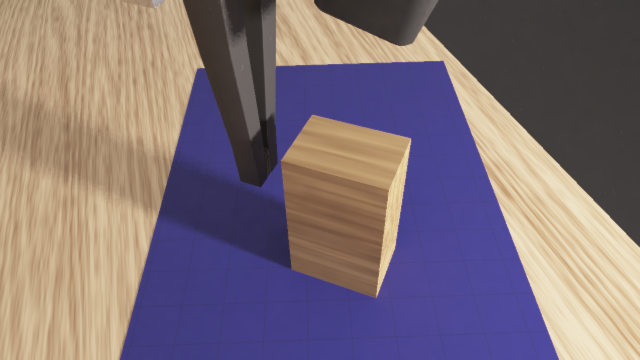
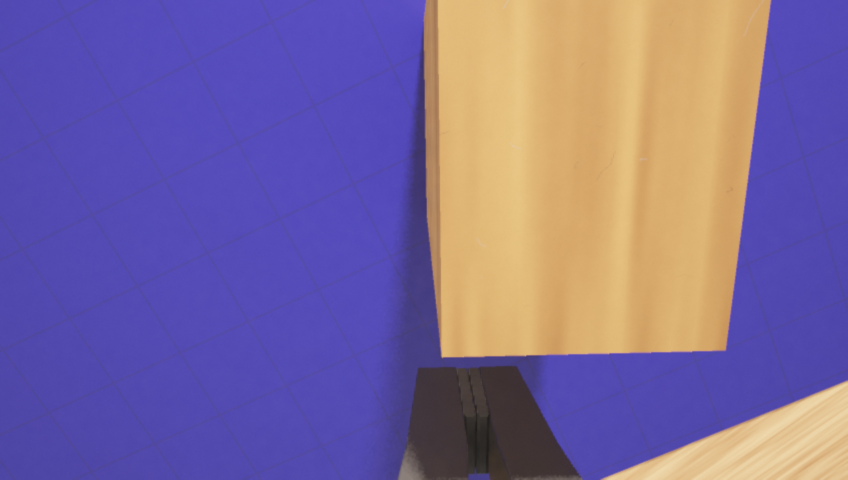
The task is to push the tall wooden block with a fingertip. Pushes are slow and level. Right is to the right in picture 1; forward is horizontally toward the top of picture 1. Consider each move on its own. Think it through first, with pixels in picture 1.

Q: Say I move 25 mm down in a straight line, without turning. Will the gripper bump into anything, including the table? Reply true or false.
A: Path of the gripper's tip: (259, 171) to (263, 203)
Height above the table: 39 mm to 14 mm
Nothing is in the way.
Answer: false

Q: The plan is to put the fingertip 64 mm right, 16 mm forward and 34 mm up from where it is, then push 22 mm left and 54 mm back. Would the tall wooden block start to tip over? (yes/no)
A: Center of mass: (345, 210)
Path: (378, 100) to (338, 174)
The push is 73 mm up, and the edge of the base is 17 mm past the center of mass.
Tipping takes table friction over about 0.2, and most tables have more.
Answer: yes
